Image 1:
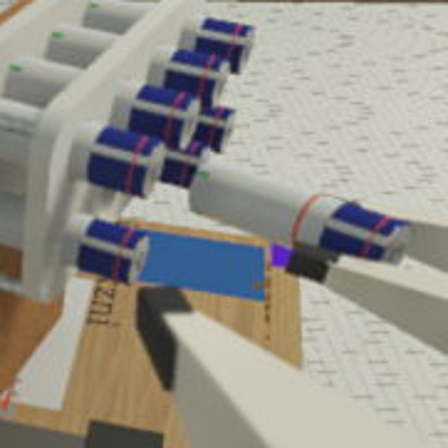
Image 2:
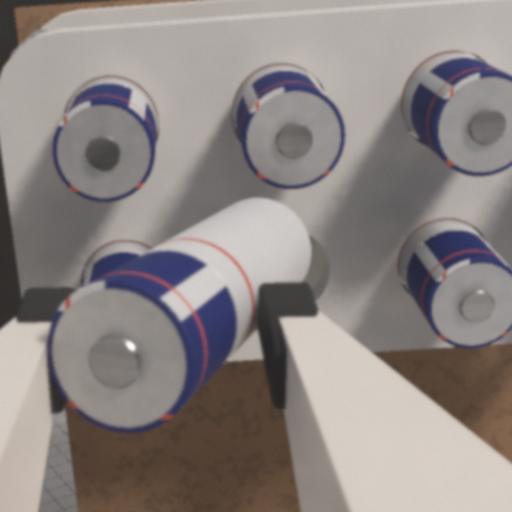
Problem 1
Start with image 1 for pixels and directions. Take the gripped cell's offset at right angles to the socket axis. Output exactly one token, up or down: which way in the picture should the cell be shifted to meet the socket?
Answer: down

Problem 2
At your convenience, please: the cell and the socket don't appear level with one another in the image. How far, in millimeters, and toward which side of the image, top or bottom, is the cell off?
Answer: Toward the top, 10.5 mm

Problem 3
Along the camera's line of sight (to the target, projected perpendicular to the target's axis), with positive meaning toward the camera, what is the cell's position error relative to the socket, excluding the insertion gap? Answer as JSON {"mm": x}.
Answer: {"mm": 15.3}

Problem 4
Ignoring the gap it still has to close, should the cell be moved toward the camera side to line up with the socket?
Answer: No

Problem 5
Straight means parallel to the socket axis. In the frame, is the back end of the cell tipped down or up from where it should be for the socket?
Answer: down

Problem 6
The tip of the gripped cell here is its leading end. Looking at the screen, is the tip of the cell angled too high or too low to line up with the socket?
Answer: Too high

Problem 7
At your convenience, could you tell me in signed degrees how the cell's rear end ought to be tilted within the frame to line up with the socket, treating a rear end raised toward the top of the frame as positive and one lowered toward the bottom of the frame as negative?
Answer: +3.5°

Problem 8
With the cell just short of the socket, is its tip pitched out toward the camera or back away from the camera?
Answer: Back away from the camera
